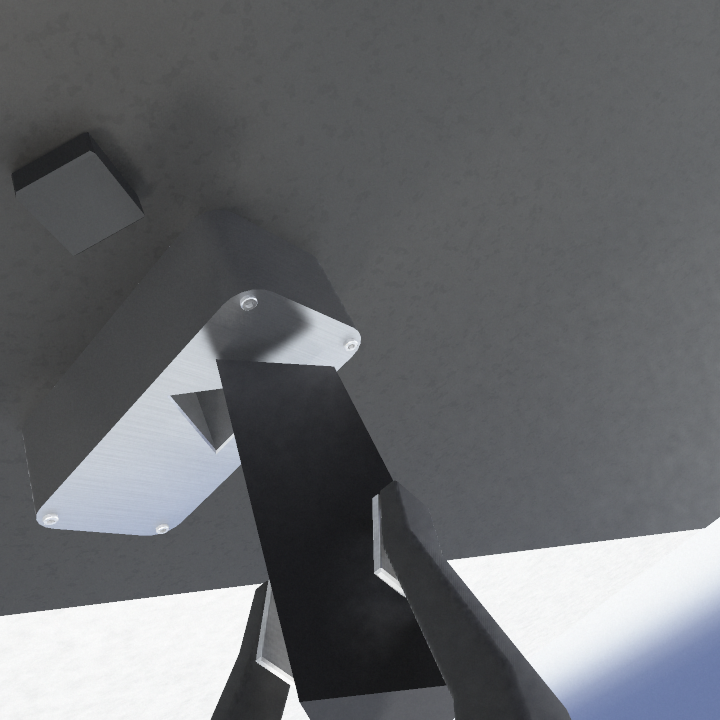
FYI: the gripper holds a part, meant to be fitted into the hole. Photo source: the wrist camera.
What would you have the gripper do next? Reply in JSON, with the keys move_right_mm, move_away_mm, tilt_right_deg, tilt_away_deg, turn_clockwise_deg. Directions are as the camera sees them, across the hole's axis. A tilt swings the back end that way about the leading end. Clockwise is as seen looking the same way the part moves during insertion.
{"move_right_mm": -14.1, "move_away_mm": 10.7, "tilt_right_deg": 3, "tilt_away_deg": 21, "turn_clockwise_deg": -3}
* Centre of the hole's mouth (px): x=226, y=411
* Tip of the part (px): x=270, y=392
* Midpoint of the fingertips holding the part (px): x=339, y=551
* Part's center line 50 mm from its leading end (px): x=309, y=505
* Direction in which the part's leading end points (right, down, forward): [-0.28, -0.48, 0.83]
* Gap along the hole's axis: 7.6 mm
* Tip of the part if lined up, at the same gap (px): x=233, y=430
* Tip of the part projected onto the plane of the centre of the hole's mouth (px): x=262, y=373
